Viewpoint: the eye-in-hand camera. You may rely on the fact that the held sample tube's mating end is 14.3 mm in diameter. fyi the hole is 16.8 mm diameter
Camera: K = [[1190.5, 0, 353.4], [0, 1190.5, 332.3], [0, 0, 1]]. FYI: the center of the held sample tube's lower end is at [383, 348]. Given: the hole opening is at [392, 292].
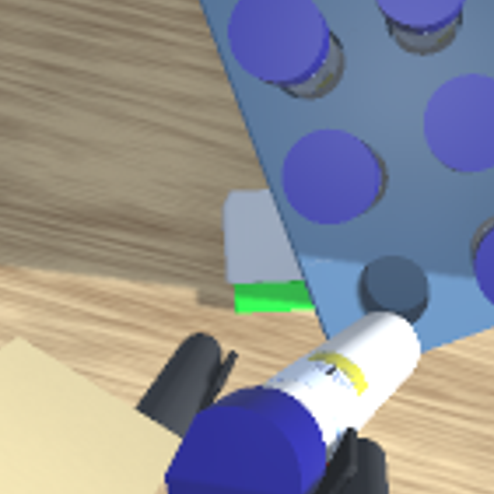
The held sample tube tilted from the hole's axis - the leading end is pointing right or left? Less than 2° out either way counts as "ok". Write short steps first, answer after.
Leading end at [383, 348]
50 mm back along its center line: [317, 404]
If it were straight, that would be at [366, 393]
The difference has a component of 49.6 px left
At about 6.62 px/mm, that's 49.6 / 6.62 = 7.5 mm
Its tail end leans asin(7.5 / 50) = 9° that way, so its leading end points right
=> Right
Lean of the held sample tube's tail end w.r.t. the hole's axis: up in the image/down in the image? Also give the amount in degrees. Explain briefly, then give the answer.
Leading end at [383, 348]
50 mm back along its center line: [317, 404]
If it were straight, that would be at [366, 393]
The difference has a component of 11.7 px down in the image
At about 6.55 px/mm, that's 11.7 / 6.55 = 1.8 mm
Its tail end leans asin(1.8 / 50) = 2° that way, so its leading end points up in the image
=> 2° down
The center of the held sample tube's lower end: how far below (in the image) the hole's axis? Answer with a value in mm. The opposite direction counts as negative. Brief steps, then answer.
Leading end at [383, 348], hole at [392, 292]
Gap along the axis ≈ 39.3 mm
Pushed straight in, it lands at [391, 323]
Its miss has a component of 31.2 px down in the image
Scale that way ≈ 4.44 px/mm
Offset = 31.2 / 4.44 = 7.0 mm
=> +7.0
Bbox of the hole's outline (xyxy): [355, 255, 429, 329]
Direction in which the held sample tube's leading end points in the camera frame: [0.22, -0.16, 0.96]
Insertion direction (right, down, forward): [0.07, -0.12, 0.99]
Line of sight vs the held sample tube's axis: 15°
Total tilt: 9°
